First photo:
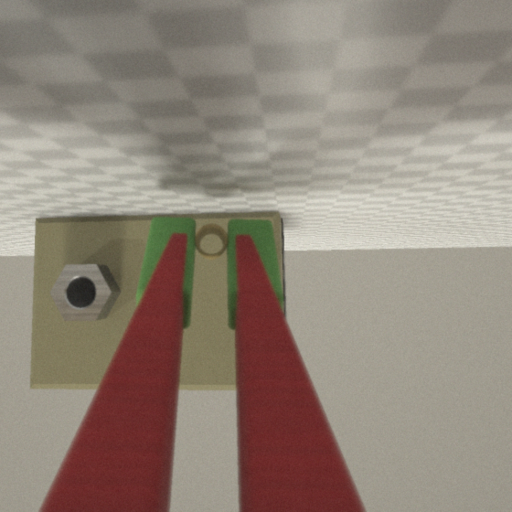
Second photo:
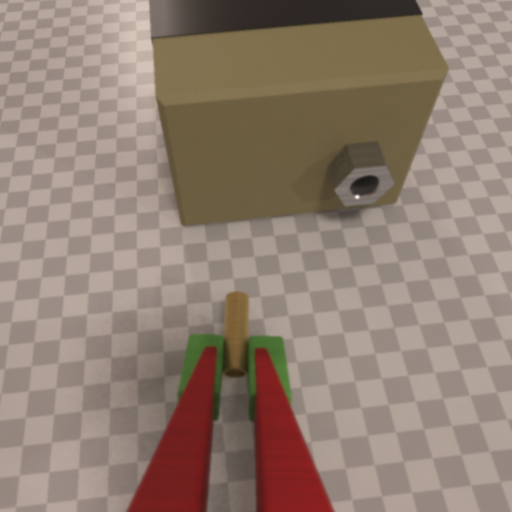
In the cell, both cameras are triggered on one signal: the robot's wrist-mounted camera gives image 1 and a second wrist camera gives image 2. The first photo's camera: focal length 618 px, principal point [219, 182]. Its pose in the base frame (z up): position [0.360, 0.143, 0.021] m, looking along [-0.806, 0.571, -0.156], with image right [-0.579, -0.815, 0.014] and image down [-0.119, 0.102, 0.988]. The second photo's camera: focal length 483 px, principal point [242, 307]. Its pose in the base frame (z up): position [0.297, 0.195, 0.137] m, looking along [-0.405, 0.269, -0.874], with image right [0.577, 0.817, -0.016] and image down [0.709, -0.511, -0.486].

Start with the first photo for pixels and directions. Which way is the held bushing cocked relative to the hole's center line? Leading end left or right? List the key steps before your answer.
Leading end at [211, 245]
20 mm back along its center line: [211, 241]
If it were straight, that would be at [198, 240]
The difference has a component of 12.7 px right
At about 4.58 px/mm, that's 12.7 / 4.58 = 2.8 mm
Its rear end leans asin(2.8 / 20) = 8° that way, so its leading end points left
So: left
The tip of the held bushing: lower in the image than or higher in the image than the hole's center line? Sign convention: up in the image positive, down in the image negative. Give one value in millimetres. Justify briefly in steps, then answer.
Leading end at [211, 245], hole at [80, 292]
Gap along the axis ≈ 27.5 mm
Pushed straight in, it lands at [224, 250]
Its miss has a component of 41.9 px up in the image
Scale that way ≈ 3.44 px/mm
Offset = 41.9 / 3.44 = 12.2 mm
So: 12.2
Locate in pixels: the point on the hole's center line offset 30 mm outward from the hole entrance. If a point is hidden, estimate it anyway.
[38, 294]
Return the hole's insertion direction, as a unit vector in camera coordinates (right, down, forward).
[0.12, 0.15, 0.98]
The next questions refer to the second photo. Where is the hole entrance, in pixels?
[364, 186]
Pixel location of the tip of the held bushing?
[237, 297]
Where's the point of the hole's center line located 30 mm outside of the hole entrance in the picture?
[390, 267]
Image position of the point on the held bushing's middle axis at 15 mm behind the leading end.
[236, 343]
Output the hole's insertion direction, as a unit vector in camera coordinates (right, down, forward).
[-0.12, -0.87, 0.48]
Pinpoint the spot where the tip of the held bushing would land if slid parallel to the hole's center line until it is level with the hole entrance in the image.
[227, 225]
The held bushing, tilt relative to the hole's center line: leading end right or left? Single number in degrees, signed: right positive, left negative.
8
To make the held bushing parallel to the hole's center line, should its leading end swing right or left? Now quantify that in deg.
8° left
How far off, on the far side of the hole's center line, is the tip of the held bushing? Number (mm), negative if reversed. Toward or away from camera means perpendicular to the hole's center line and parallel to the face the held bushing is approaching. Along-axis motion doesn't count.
1.7
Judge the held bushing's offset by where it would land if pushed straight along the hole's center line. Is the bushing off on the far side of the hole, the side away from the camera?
Yes
